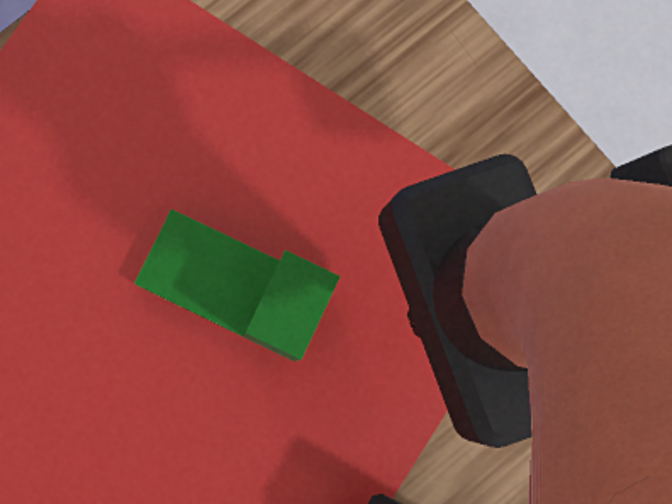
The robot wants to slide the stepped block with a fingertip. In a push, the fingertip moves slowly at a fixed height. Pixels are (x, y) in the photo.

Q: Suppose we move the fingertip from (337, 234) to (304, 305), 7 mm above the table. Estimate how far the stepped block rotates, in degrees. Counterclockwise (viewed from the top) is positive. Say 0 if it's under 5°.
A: -28
